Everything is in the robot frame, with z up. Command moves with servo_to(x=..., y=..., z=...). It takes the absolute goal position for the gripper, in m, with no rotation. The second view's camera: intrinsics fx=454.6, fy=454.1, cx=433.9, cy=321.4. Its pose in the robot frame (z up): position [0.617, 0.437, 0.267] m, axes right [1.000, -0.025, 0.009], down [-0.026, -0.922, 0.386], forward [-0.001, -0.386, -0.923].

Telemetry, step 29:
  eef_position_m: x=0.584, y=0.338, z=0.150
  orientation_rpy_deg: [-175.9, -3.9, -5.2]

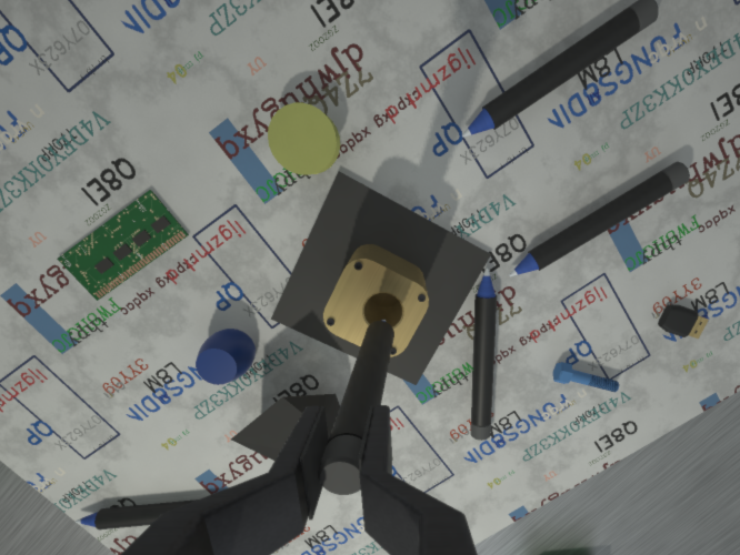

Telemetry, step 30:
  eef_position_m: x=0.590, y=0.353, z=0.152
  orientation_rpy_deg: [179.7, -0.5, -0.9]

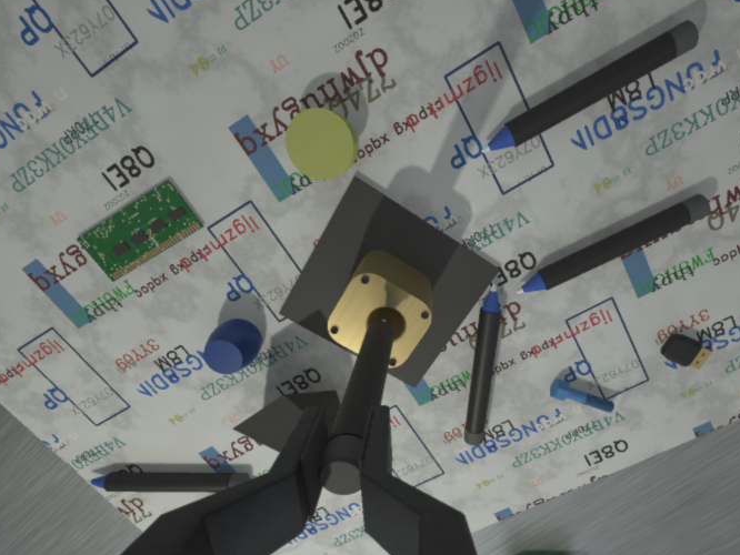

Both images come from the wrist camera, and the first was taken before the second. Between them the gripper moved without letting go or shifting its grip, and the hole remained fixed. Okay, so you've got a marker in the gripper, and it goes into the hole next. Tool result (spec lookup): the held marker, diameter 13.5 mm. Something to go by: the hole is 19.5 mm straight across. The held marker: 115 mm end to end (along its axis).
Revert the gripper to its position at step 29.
servo_to(x=0.584, y=0.338, z=0.150)
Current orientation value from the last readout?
[179.7, -0.5, -0.9]
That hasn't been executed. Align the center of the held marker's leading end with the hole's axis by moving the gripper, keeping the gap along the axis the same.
servo_to(x=0.591, y=0.350, z=0.152)
